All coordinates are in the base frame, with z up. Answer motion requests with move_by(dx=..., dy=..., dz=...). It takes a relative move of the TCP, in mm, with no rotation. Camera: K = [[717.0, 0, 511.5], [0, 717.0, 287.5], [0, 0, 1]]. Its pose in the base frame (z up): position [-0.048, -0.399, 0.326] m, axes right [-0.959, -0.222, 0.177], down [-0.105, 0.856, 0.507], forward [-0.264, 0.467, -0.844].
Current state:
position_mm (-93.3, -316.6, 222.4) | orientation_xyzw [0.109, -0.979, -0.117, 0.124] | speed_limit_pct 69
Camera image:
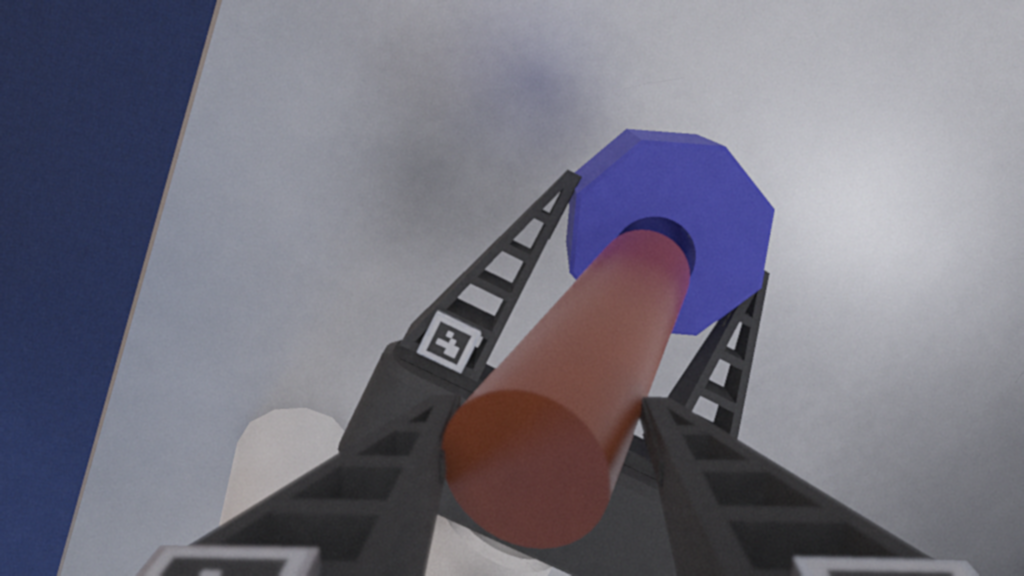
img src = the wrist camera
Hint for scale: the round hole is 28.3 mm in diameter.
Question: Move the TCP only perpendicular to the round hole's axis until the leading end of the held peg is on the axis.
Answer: move_by(dx=-5.5, dy=-1.6, dz=1.2)
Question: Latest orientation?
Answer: [0.109, -0.979, -0.117, 0.124]
